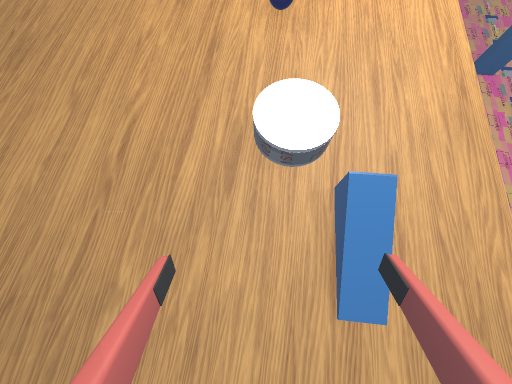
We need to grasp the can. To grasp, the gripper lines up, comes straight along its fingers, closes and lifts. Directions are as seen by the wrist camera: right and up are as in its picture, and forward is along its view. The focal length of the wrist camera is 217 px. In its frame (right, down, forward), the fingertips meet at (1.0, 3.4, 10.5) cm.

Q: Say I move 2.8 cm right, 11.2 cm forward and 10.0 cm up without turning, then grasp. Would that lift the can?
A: Yes.
